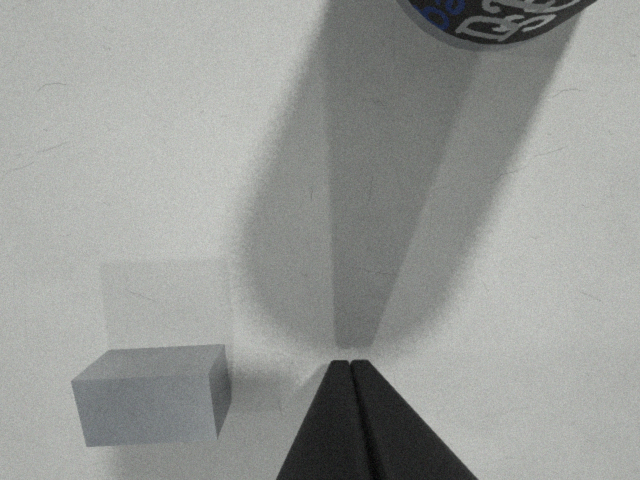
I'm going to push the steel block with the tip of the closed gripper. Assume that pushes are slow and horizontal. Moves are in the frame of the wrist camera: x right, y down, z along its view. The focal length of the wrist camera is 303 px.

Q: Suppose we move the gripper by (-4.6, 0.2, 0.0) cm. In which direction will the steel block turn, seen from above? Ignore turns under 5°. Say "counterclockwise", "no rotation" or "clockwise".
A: no rotation

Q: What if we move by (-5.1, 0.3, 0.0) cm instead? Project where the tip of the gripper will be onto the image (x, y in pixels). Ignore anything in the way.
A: (195, 389)
